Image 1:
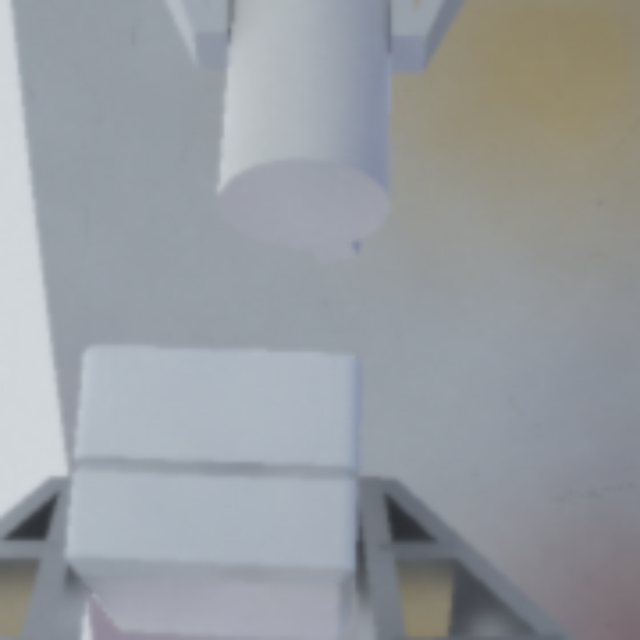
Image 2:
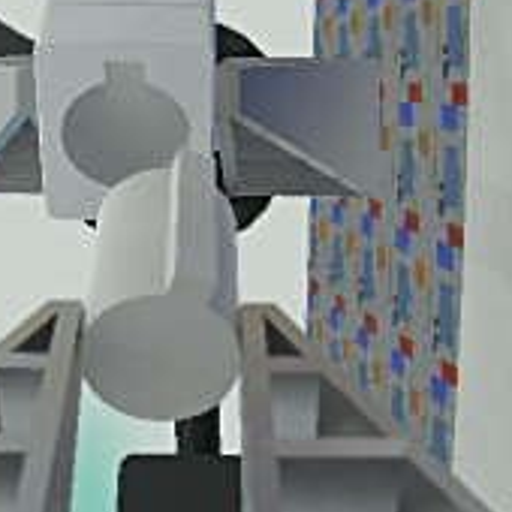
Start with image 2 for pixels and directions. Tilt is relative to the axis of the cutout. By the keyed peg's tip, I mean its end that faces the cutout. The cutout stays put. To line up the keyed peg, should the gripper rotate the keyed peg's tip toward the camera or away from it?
Rotate the tip 5° toward the camera.

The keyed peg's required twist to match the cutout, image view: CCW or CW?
CCW

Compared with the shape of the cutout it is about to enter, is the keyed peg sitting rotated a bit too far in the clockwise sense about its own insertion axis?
Yes

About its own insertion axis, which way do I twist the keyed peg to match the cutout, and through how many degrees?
Counterclockwise, through 19 degrees.

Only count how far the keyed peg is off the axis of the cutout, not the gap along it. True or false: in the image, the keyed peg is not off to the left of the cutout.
True

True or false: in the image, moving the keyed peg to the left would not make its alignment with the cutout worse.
True

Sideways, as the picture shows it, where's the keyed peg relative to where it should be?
Too far right

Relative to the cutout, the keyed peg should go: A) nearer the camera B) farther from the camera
B

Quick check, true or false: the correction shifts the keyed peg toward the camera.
False

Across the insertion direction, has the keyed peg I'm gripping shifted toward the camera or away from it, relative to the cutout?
It has shifted toward the camera.
